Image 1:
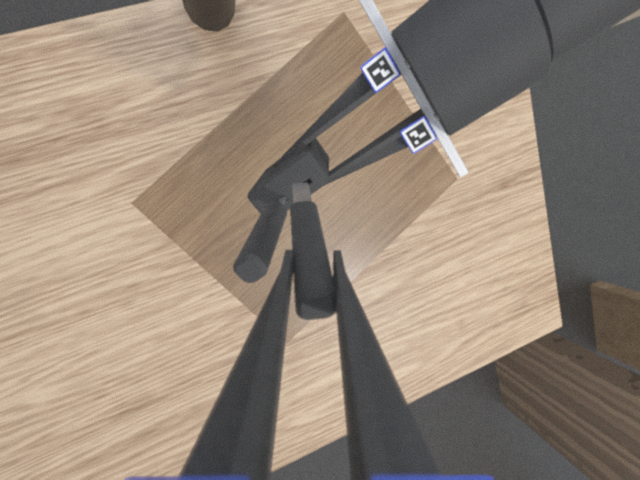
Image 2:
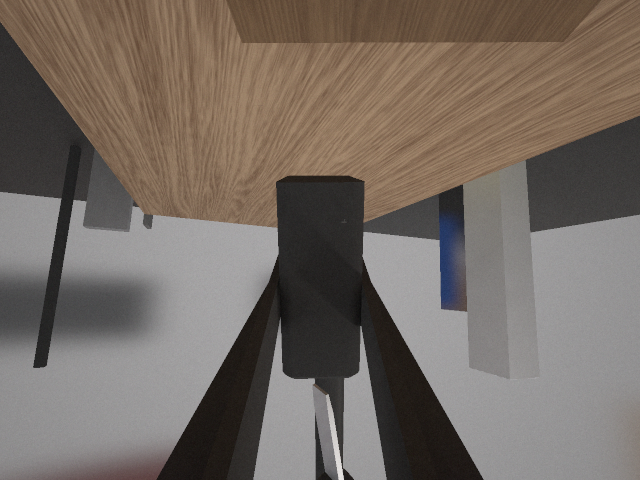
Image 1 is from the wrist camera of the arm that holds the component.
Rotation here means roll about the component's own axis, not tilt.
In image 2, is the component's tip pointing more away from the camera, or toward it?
Toward

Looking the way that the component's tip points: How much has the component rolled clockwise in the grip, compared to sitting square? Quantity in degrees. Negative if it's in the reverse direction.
-3.1
